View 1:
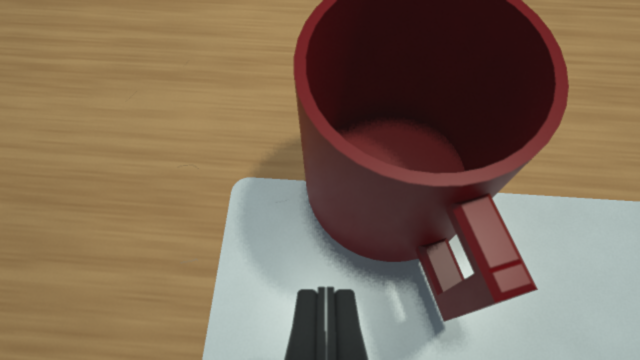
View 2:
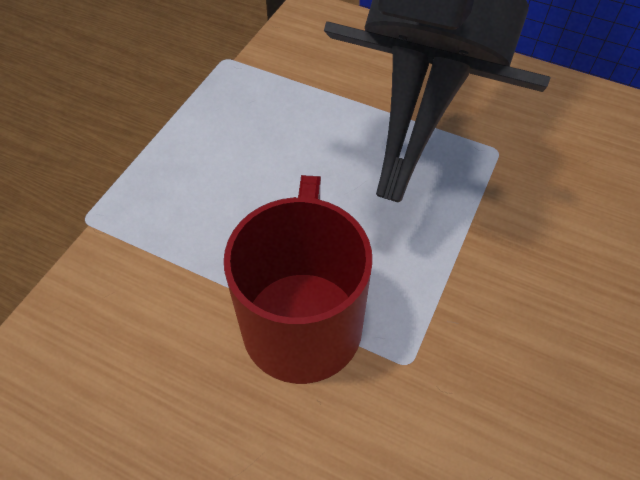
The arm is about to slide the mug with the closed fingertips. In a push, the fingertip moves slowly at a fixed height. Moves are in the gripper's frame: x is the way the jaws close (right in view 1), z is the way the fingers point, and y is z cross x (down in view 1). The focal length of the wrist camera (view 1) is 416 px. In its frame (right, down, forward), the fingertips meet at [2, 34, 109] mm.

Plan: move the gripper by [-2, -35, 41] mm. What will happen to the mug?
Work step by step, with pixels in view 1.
The push goes from [326, 309] to [319, 129].
In view 1, it goes mostly up.
The center of mass is at [406, 156]. Projected to the push's height, it's at [423, 112].
The push's line passes left of the center of mass.
Pushing up, left of the center of mass, turns it clockwise.
Answer: It slides, and turns clockwise by about 20° (seen from above).

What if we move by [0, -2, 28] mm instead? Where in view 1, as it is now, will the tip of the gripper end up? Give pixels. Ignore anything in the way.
[325, 244]

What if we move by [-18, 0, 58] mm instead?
[279, 203]
